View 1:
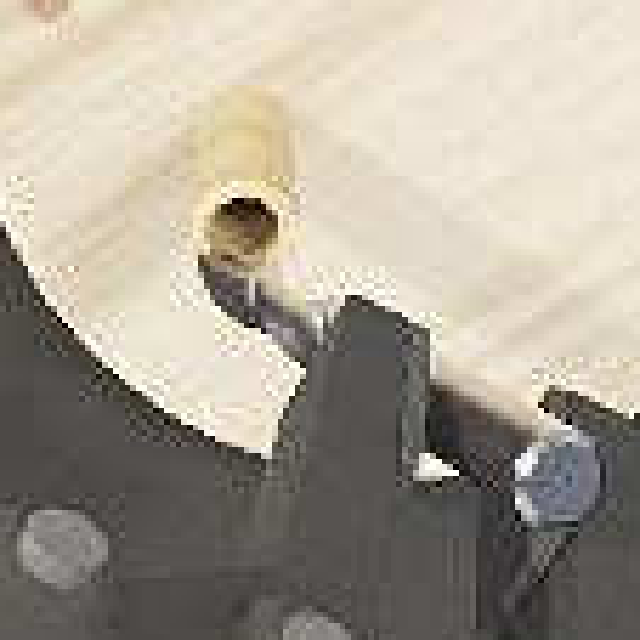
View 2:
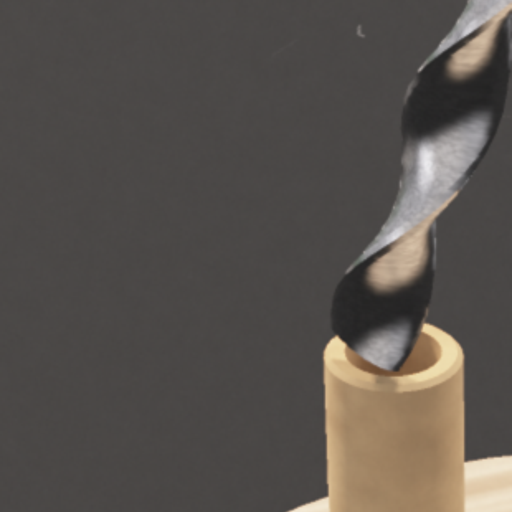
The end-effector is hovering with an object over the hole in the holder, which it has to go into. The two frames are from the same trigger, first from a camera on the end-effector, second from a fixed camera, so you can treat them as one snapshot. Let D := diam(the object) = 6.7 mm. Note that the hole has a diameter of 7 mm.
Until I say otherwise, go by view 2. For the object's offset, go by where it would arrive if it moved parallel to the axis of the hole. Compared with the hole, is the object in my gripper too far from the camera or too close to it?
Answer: It's too close to the camera.
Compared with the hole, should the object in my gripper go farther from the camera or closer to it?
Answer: It should go farther from the camera.
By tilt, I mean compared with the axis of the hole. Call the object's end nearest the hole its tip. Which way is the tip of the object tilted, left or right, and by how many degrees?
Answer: Left, 19 degrees
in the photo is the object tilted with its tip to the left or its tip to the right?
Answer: left
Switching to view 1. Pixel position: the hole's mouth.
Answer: [243, 233]
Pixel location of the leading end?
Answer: [227, 272]
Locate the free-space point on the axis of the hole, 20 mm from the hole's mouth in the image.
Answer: [241, 296]
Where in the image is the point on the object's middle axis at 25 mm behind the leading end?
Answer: [319, 329]
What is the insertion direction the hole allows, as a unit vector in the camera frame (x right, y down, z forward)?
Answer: [-0.16, -0.16, 0.97]
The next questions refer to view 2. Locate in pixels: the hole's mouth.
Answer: [393, 351]
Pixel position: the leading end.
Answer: [365, 345]
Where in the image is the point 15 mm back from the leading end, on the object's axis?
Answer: [430, 169]
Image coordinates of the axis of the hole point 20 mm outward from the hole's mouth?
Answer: [387, 107]
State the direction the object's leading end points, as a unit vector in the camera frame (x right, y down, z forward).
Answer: [-0.21, 0.87, 0.45]
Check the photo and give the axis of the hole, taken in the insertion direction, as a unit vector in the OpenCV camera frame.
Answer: [0.11, 0.90, 0.42]
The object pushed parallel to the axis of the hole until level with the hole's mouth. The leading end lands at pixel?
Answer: [366, 371]
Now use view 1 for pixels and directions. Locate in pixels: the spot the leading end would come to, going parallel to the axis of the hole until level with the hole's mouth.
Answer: [228, 265]
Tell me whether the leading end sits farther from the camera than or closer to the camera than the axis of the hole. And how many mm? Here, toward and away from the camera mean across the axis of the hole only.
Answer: 3.1 mm farther
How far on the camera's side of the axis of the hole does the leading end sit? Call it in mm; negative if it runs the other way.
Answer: -3.1
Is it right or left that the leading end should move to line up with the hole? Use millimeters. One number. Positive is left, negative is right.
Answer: -1.3
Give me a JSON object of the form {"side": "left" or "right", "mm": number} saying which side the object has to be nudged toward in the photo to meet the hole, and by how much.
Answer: {"side": "right", "mm": 1.3}
